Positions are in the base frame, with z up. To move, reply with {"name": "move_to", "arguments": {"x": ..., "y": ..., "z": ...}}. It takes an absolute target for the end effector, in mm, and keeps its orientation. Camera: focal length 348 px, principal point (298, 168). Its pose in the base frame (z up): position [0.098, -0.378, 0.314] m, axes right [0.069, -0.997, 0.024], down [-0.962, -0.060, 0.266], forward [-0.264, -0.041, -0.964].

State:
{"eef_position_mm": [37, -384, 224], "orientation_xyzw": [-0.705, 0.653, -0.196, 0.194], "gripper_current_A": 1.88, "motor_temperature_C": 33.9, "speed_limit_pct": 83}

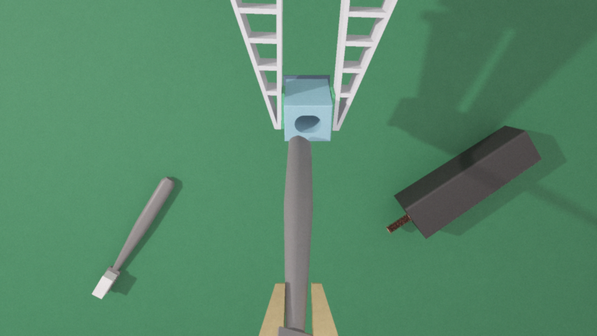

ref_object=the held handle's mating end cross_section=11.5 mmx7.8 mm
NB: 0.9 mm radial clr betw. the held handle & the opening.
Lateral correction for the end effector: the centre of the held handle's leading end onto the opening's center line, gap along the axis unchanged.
{"name": "move_to", "arguments": {"x": 43, "y": -387, "z": 226}}

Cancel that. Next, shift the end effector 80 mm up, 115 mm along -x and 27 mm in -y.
{"name": "move_to", "arguments": {"x": -78, "y": -411, "z": 304}}
